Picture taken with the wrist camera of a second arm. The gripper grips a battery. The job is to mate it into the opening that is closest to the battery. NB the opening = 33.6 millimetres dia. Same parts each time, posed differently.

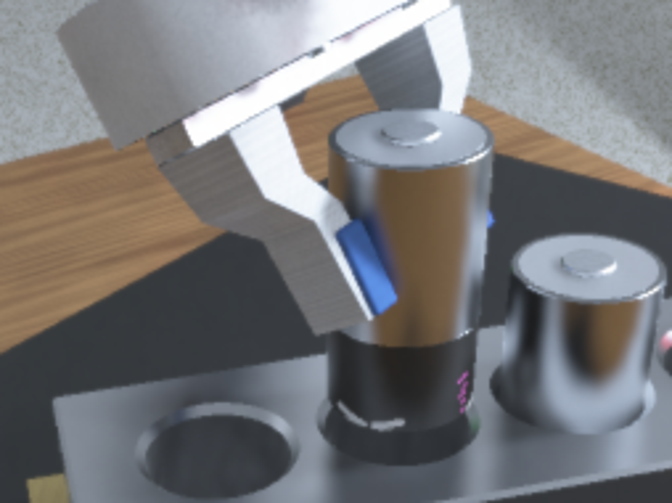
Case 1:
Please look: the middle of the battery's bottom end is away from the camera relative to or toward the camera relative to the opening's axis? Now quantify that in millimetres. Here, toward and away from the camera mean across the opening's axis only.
away, 0.2 mm

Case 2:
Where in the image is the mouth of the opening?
(397, 418)

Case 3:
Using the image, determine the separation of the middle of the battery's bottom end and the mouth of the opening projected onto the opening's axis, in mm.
7.0 mm

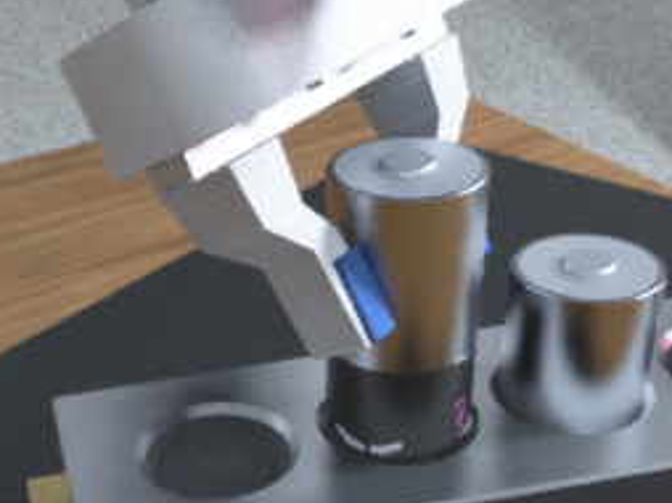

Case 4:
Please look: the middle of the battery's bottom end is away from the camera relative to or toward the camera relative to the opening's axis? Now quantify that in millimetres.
0.0 mm

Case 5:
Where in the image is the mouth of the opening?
(397, 418)

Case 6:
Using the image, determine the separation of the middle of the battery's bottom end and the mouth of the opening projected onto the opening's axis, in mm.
0.9 mm

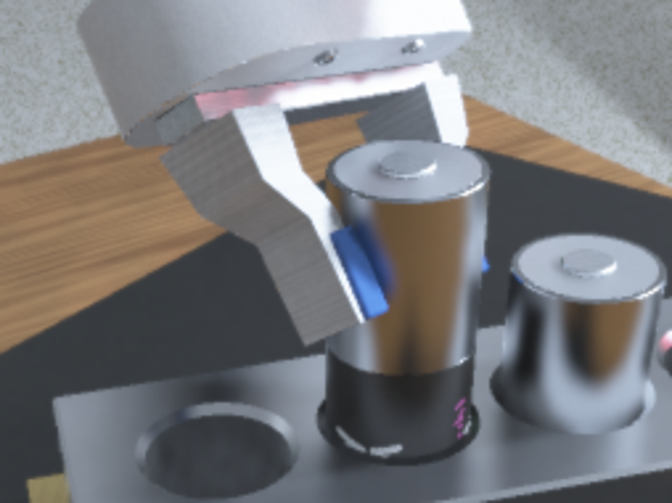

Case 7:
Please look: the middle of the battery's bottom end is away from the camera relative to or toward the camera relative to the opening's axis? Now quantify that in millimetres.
0.0 mm

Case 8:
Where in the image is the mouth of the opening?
(397, 418)

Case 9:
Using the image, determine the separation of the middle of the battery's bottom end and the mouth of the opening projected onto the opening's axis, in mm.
0.2 mm

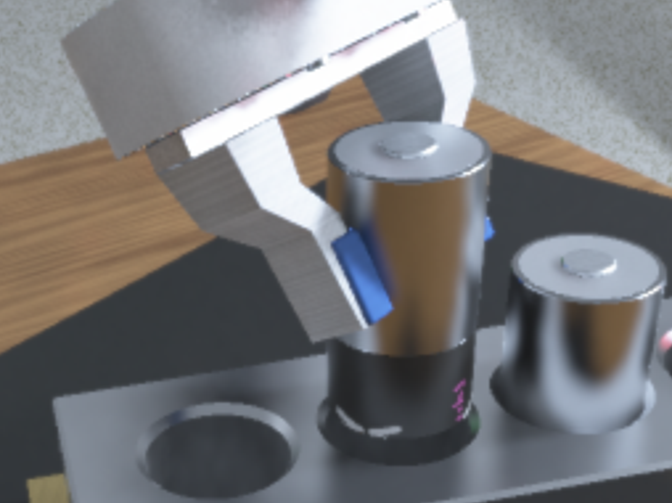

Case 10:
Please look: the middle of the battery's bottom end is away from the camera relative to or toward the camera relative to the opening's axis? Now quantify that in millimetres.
away, 2.9 mm

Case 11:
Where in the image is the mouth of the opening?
(397, 418)

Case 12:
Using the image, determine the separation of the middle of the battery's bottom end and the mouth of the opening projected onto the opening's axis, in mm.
3.4 mm

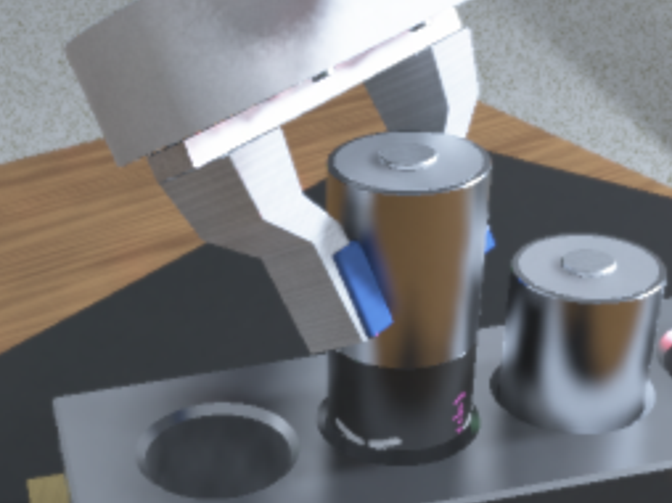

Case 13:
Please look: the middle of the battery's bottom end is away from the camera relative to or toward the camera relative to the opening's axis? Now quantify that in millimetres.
toward, 0.2 mm

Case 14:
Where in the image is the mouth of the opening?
(397, 418)

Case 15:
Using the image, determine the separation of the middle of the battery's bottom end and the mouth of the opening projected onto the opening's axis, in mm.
2.3 mm

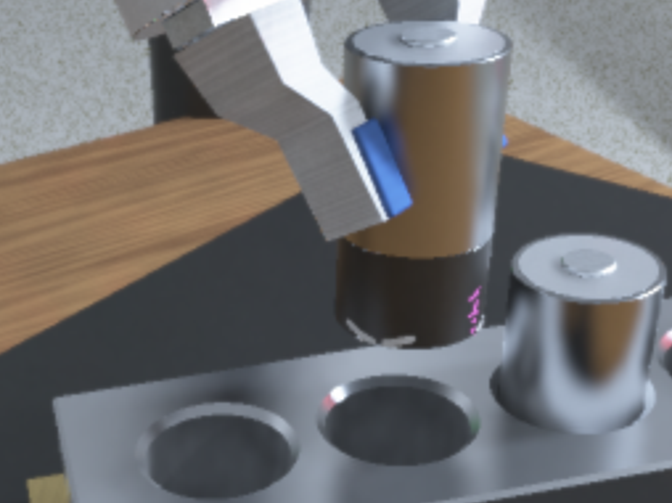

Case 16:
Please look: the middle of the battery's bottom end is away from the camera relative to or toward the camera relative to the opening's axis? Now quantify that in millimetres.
away, 7.0 mm

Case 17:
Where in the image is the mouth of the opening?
(397, 418)

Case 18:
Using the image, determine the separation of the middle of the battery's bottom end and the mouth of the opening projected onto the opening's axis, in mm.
23.2 mm

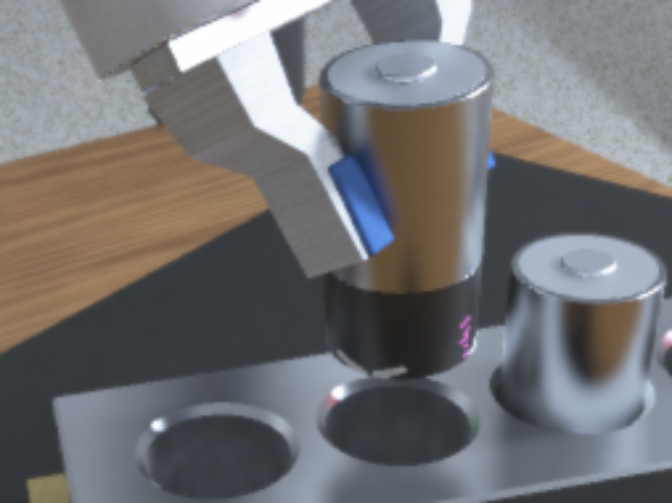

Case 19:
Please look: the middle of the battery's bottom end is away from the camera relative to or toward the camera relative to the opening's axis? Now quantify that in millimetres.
0.0 mm

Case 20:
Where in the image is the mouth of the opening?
(397, 418)

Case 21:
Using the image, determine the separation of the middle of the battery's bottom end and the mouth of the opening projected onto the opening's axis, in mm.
21.7 mm

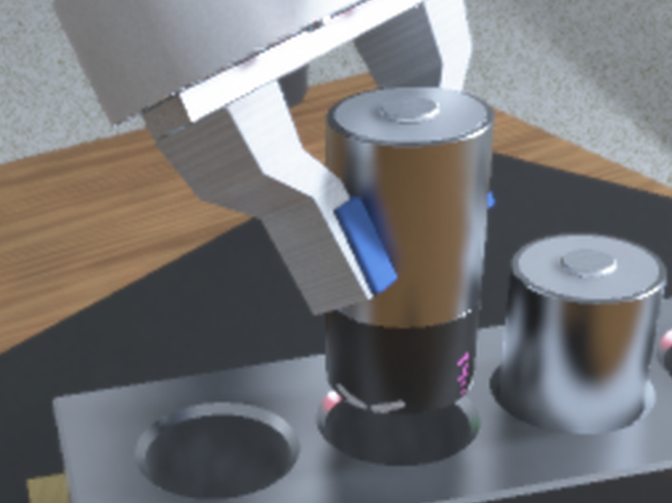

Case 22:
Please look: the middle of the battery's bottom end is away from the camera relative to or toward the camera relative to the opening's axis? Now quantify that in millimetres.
0.0 mm

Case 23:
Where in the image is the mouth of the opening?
(397, 418)

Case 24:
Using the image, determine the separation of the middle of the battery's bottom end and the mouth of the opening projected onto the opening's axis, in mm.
11.8 mm
